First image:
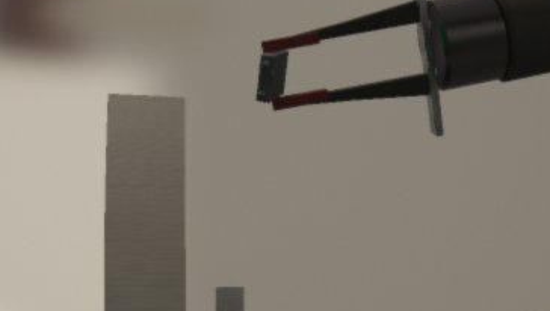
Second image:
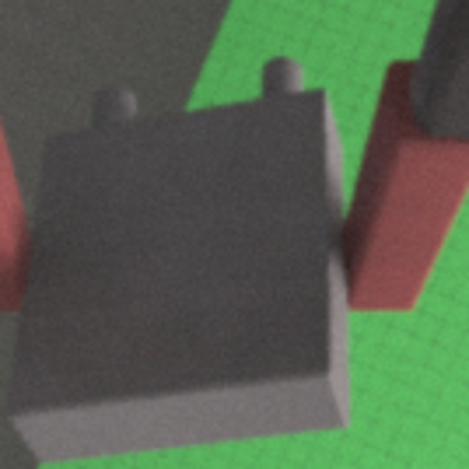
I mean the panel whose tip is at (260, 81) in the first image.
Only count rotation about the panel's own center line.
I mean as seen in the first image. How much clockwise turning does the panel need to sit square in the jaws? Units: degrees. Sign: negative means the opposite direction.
-16
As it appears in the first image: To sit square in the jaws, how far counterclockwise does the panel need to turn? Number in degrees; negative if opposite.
16
